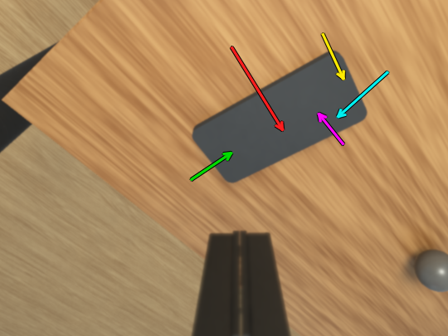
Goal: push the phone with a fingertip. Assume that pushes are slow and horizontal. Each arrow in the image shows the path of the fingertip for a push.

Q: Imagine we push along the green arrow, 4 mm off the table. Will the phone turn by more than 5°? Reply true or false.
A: false
